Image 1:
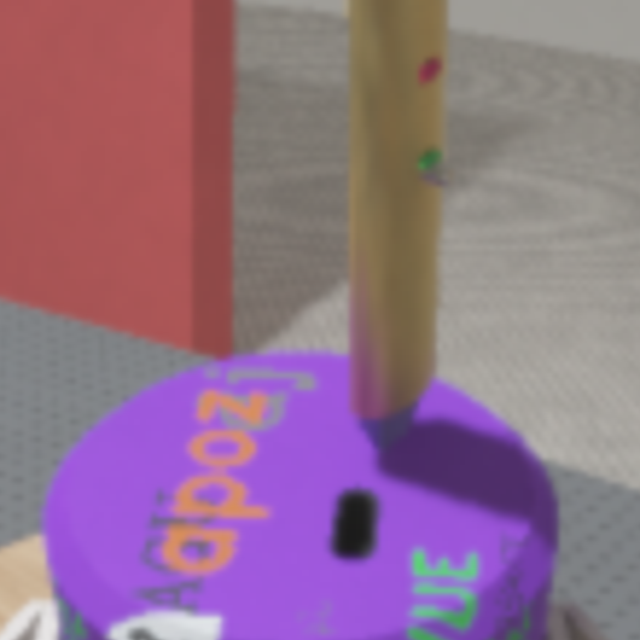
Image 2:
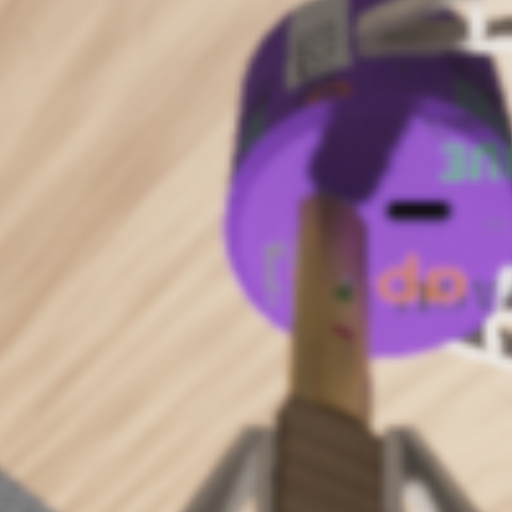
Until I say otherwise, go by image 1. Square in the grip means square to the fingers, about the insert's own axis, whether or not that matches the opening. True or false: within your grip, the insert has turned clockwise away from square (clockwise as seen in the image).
True
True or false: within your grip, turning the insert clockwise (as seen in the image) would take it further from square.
True
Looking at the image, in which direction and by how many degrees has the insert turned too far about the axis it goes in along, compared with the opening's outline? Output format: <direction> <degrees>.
clockwise 30
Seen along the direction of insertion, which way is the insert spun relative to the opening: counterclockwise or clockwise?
It's spun clockwise.
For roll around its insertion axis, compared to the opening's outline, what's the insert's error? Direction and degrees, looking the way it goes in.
Clockwise 30°
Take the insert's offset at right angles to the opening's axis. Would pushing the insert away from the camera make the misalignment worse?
Yes
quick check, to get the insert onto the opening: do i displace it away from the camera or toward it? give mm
toward the camera, 11 mm
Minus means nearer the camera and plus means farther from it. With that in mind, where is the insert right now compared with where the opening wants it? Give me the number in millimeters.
+11 mm
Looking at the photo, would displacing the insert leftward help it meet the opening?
Yes
